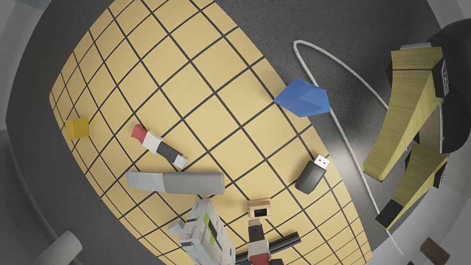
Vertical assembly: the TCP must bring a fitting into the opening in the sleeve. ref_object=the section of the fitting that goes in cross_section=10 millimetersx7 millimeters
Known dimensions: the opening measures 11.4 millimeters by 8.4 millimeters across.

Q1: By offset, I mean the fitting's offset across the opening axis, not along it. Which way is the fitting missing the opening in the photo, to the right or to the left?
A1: It's missing it to the left.

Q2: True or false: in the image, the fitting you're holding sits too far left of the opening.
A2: True

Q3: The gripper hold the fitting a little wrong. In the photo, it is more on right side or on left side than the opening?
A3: Left side
